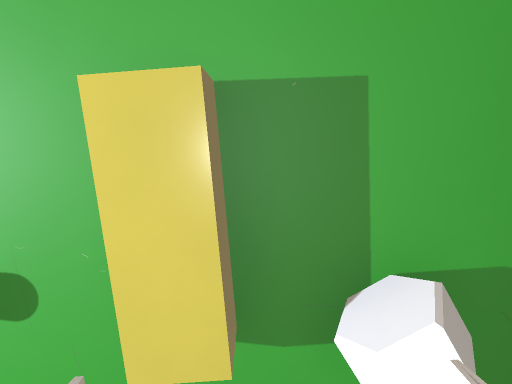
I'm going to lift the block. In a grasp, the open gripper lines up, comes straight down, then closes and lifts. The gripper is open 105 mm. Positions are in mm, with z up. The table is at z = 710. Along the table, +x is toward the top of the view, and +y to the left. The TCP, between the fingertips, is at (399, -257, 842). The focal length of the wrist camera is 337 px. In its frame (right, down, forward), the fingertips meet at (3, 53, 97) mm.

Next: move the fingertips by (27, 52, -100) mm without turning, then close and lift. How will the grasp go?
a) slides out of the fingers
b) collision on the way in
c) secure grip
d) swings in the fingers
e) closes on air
c
